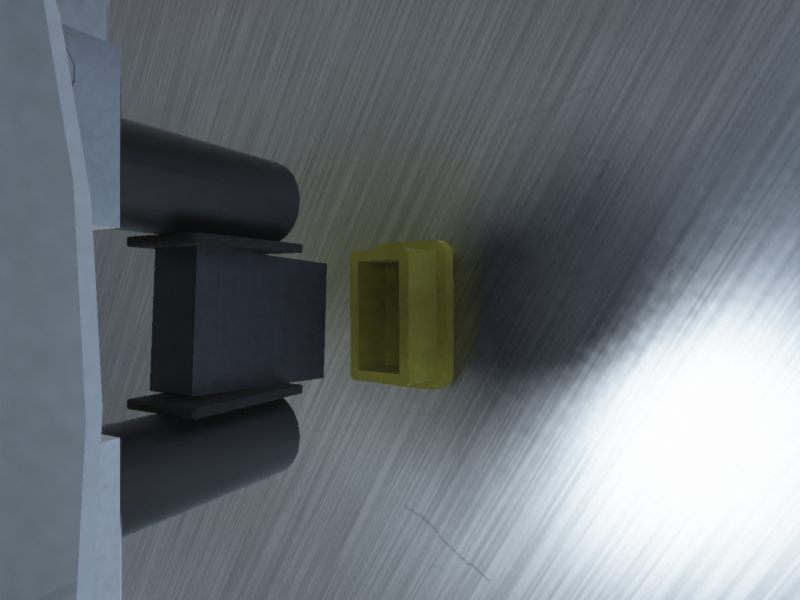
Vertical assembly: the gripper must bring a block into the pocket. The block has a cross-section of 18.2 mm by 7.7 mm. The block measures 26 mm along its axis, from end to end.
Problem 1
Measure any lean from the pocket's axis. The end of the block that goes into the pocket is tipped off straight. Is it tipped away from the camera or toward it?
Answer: away
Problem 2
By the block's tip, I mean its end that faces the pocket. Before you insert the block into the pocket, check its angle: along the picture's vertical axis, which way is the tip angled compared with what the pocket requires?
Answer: Down
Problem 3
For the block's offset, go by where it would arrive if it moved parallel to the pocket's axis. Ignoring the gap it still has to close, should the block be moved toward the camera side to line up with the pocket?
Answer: Yes
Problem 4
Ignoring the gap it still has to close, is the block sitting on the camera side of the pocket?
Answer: No
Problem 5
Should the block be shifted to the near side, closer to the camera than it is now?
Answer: Yes
